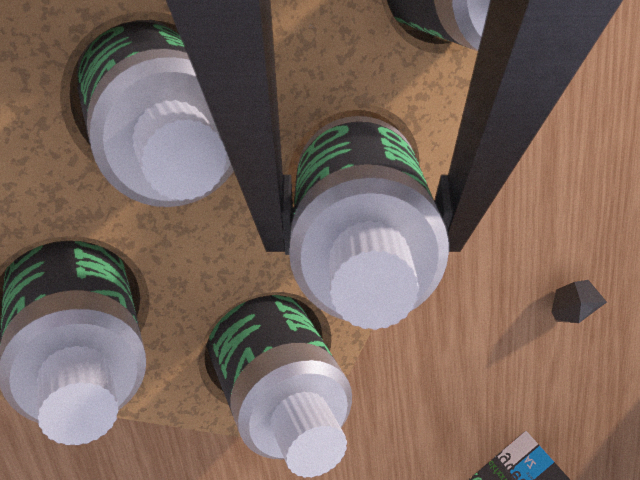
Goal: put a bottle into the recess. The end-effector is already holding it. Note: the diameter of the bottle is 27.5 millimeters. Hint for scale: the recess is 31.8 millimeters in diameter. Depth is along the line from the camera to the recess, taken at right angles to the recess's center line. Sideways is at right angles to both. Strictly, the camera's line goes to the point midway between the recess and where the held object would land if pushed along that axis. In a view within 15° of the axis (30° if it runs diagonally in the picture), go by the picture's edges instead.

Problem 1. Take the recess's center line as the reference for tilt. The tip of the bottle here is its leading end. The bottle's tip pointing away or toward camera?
away
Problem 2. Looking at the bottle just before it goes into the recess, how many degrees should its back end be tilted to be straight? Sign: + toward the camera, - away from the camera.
-16°
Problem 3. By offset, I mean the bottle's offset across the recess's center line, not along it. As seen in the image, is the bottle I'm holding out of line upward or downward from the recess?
upward
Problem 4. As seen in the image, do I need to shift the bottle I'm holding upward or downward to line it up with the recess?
downward
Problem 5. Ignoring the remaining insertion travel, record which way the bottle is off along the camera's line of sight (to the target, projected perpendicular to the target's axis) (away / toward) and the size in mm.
Toward, 3 mm
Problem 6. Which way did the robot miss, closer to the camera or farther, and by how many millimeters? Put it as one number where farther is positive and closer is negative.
-3 mm
